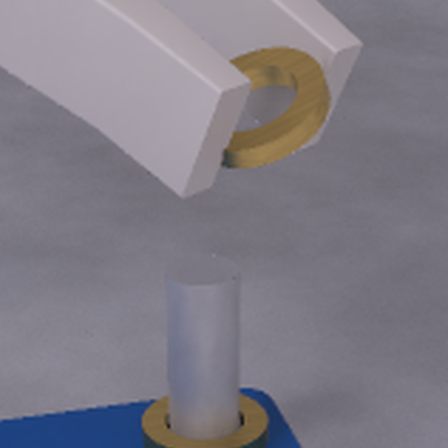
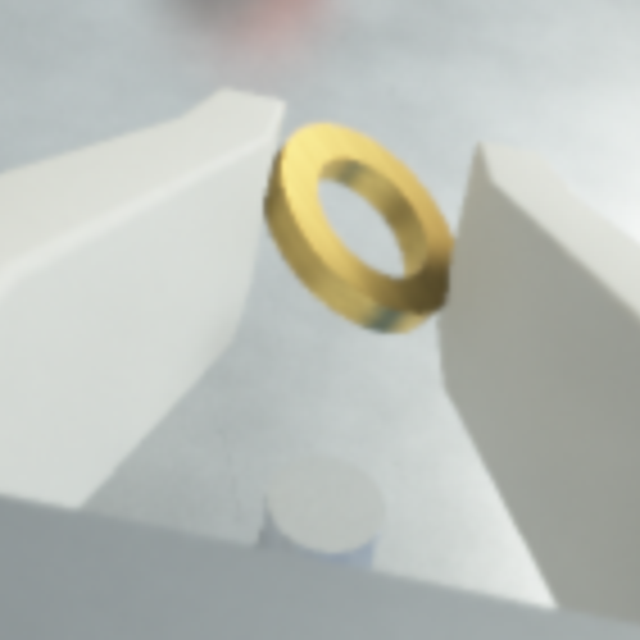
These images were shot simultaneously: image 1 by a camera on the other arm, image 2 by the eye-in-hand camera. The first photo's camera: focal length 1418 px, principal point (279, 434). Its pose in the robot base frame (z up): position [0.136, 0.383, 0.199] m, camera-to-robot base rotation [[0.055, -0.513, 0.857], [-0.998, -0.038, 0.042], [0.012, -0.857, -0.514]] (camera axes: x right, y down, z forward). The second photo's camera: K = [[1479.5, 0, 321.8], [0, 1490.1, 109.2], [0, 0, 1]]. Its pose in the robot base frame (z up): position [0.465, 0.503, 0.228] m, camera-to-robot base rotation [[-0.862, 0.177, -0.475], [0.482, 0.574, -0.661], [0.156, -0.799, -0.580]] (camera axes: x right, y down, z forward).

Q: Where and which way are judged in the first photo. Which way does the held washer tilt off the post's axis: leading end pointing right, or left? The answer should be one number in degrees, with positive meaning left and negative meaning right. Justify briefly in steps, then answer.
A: Leading end at (262, 116)
10 mm back along its center line: (243, 74)
If it were straight, that would be at (262, 61)
The difference has a component of 18.8 px left
At about 5.69 px/mm, that's 18.8 / 5.69 = 3.3 mm
Its tail end leans asin(3.3 / 10) = 19° that way, so its leading end points right
Answer: -19

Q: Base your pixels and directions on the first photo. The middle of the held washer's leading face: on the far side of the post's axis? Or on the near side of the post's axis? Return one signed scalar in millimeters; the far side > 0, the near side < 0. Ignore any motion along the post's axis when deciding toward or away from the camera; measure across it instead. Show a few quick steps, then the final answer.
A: The first photo: leading end at (262, 116), post at (202, 269)
The second photo: leading end at (349, 237), post at (326, 502)
Let g be the gap along the axis, d the offset away from the first photo's camera, and s the offset to the right in the first photo
s ≈ 11.4 mm
In the first photo it looks 27.0 mm out along the axis: 0.91 g + 0.41 d - 0.01 s = 27.0
In the second photo it looks 29.3 mm out along the axis: 0.64 g - 0.54 d + 0.54 s = 29.3
Solving: g = 32.0 mm, d = -4.9 mm
Answer: -4.9

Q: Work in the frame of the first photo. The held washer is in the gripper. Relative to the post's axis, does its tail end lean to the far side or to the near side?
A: near side

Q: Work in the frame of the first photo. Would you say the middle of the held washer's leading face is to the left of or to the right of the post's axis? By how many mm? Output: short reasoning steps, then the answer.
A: Leading end at (262, 116), post at (202, 269)
Gap along the axis ≈ 32.0 mm
Pushed straight on, it lands at (261, 279)
Its miss has a component of 58.9 px right
Scale that way ≈ 5.18 px/mm
Offset = 58.9 / 5.18 = 11.4 mm
Answer: right, 11.4 mm
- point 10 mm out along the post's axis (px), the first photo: (201, 221)
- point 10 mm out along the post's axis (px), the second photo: (339, 447)
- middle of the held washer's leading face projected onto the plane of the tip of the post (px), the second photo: (307, 424)

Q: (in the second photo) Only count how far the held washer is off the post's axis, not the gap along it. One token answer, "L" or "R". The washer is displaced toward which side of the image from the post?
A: L

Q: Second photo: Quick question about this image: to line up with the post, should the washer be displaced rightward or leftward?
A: It should be displaced rightward.
